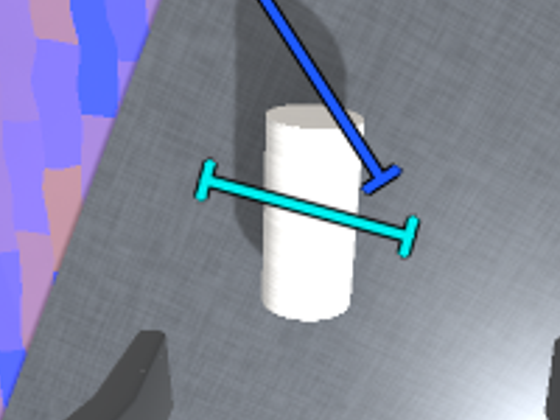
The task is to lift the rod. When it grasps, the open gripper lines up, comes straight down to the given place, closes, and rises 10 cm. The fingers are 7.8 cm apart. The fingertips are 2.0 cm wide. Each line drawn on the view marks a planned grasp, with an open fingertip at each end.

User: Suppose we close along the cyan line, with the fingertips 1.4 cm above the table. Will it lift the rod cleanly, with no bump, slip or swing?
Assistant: Yes
